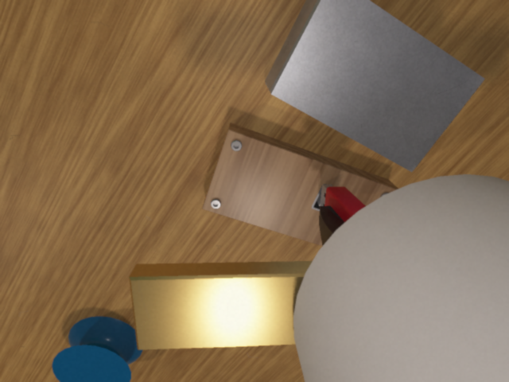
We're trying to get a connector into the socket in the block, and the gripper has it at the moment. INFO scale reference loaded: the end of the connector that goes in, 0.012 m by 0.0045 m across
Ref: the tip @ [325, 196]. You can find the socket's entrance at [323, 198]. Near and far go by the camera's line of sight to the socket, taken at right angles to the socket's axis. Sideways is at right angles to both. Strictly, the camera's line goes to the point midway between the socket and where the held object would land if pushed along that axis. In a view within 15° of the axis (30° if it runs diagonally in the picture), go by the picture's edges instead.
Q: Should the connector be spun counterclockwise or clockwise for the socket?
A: Clockwise
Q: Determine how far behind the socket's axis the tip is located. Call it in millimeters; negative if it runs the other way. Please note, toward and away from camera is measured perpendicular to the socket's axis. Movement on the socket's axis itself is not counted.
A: -1.3
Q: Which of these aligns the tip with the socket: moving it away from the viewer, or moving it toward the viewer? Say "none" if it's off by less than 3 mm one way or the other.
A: none
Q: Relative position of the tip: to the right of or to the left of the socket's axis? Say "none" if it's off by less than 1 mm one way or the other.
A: Right
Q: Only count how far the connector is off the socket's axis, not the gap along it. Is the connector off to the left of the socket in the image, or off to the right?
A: It's off to the right.
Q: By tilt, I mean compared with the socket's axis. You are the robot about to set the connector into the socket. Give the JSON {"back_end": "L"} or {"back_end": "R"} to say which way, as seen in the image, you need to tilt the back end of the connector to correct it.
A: {"back_end": "L"}
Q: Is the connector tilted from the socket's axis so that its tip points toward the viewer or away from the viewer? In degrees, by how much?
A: Away, 2 degrees
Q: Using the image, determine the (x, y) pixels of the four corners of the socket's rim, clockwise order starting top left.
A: [324, 185], [333, 188], [322, 210], [313, 207]
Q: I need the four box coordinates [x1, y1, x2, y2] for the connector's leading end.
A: [319, 183, 331, 207]
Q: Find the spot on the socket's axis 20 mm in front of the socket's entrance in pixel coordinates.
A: [333, 218]
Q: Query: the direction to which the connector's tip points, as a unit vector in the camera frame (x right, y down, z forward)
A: [-0.09, -0.35, 0.93]
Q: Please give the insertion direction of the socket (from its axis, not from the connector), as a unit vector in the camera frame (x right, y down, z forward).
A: [-0.02, -0.41, 0.91]
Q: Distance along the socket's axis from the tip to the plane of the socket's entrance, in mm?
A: 1.6 mm
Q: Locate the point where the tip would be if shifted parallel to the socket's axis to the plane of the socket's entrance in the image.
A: [324, 194]
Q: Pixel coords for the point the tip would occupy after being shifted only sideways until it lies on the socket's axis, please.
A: [323, 199]
